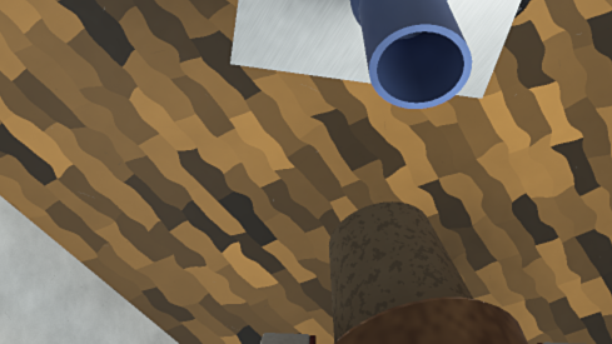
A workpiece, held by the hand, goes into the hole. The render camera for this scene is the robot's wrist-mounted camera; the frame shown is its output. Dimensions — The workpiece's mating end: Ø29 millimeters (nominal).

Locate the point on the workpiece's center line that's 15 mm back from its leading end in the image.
(398, 302)

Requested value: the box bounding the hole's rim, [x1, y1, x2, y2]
[377, 31, 463, 102]

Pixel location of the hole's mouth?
(420, 68)

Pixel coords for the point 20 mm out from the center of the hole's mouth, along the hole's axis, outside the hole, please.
(432, 106)

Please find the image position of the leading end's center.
(380, 239)

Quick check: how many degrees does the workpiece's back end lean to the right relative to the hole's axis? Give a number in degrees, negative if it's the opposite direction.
8

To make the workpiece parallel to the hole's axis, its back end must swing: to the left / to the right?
left

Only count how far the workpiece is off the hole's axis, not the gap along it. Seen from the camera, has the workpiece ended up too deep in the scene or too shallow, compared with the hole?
Too shallow

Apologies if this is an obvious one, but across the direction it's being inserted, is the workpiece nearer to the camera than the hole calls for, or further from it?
nearer

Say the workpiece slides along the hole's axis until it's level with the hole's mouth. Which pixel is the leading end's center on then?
(356, 64)

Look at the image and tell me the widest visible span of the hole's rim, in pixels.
88

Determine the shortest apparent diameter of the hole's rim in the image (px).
70

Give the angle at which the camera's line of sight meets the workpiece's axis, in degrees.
54

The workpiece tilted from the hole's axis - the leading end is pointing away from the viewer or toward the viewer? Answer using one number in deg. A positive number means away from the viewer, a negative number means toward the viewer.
-2

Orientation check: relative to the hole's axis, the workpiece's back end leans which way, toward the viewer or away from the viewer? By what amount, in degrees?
2° away
